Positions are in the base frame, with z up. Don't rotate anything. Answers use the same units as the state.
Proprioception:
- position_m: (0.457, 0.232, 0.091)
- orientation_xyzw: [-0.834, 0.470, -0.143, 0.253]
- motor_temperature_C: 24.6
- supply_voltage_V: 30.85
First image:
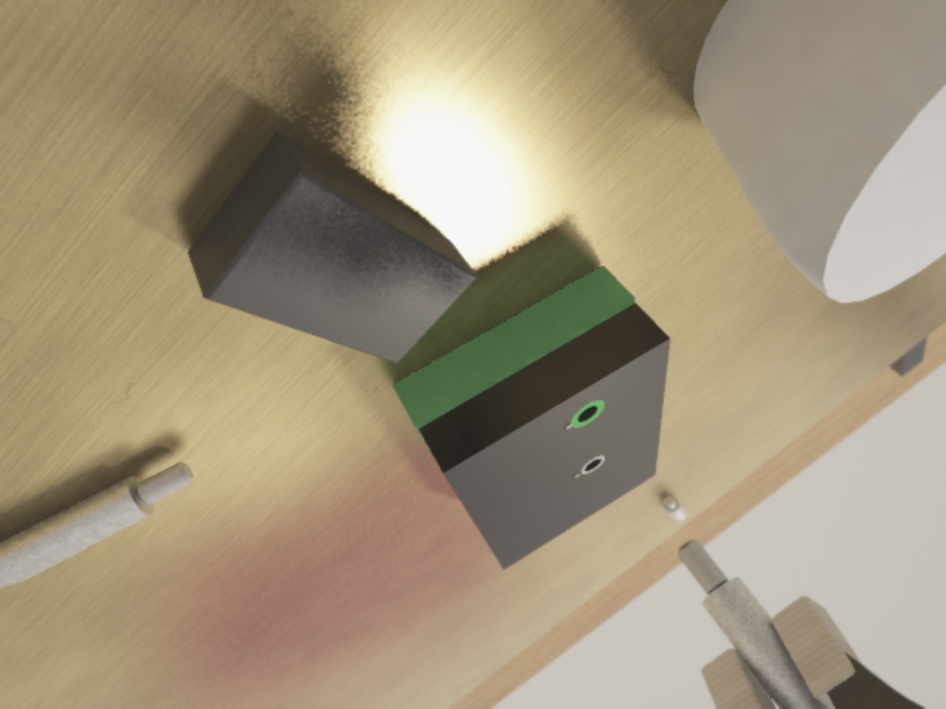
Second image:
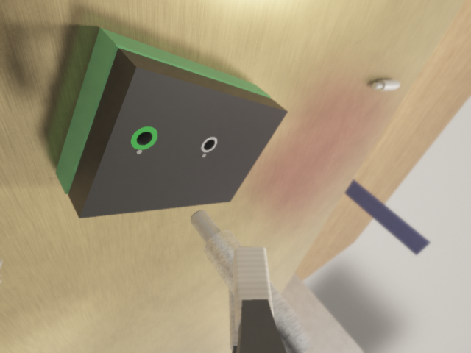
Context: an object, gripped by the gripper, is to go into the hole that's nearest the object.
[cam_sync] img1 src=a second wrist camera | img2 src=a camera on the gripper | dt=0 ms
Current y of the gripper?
0.232 m
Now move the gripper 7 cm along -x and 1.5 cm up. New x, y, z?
(0.387, 0.232, 0.106)
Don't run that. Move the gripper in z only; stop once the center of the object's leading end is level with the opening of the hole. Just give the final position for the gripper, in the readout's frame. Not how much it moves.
(0.457, 0.232, 0.052)
